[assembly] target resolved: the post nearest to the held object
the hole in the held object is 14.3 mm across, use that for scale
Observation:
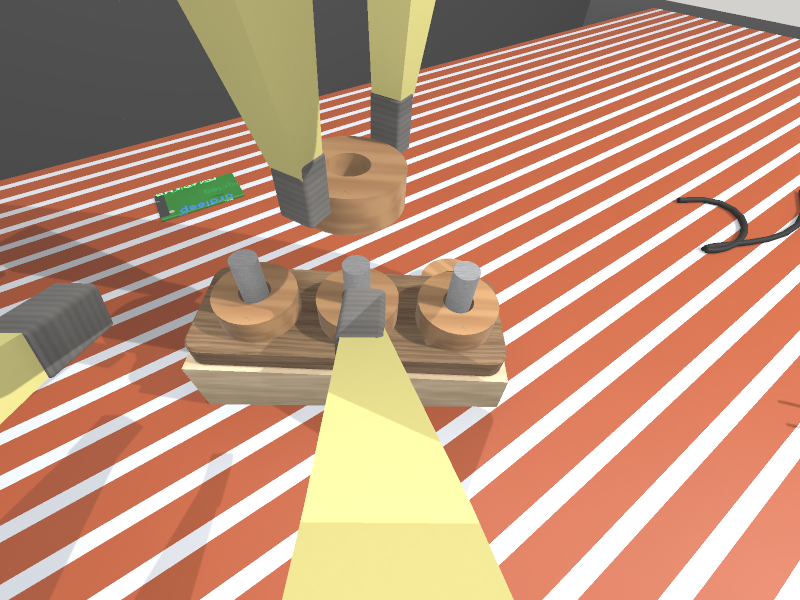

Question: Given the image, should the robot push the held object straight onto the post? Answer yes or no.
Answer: Yes. It's lined up and straight, so guide it straight on.
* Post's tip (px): (356, 264)
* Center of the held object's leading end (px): (350, 200)
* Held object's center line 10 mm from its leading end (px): (349, 174)
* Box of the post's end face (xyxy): [342, 255, 370, 274]
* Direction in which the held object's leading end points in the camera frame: [-0.06, 0.64, 0.77]
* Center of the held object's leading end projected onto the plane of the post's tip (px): (354, 264)
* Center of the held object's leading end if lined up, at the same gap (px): (353, 200)
